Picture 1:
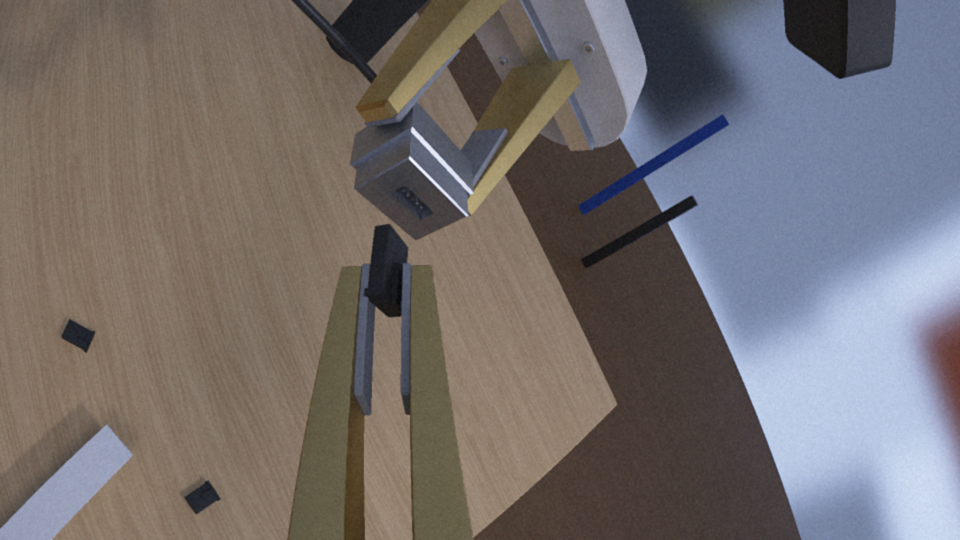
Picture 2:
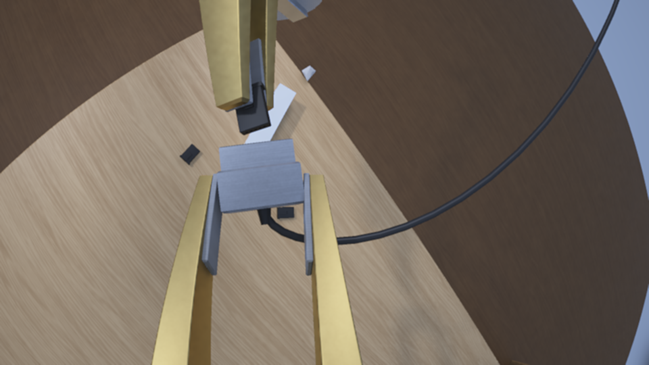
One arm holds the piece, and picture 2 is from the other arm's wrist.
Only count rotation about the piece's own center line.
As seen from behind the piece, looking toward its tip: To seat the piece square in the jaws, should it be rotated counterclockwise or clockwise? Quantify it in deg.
clockwise, 19 degrees

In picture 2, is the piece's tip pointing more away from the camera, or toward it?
toward

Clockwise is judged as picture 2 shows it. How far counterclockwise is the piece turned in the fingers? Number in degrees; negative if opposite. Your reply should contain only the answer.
-19
